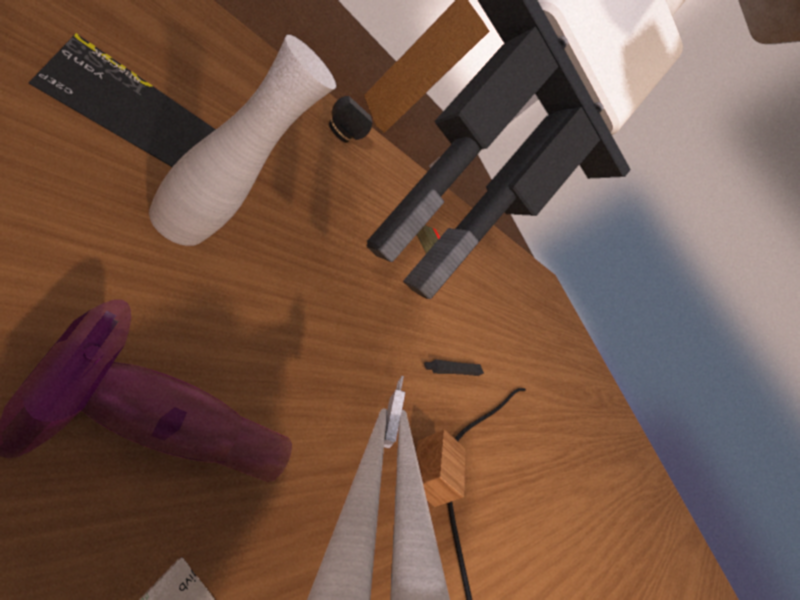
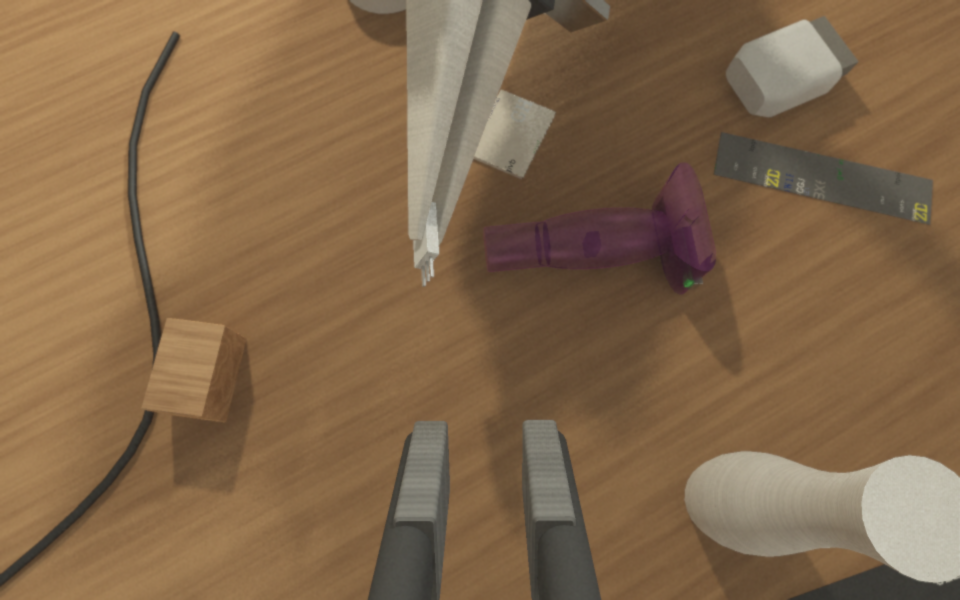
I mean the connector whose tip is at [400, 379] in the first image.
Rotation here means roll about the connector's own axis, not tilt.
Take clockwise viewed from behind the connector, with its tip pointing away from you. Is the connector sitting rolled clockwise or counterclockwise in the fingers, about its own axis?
Clockwise
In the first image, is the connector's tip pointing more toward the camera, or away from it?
Away
